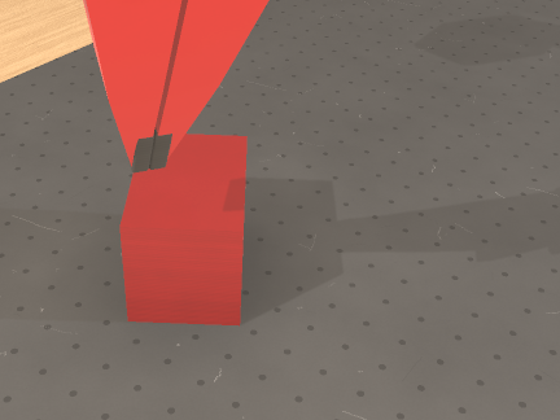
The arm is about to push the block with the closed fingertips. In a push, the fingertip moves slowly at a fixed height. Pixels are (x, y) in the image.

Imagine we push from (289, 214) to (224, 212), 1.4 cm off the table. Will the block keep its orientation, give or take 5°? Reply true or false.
false
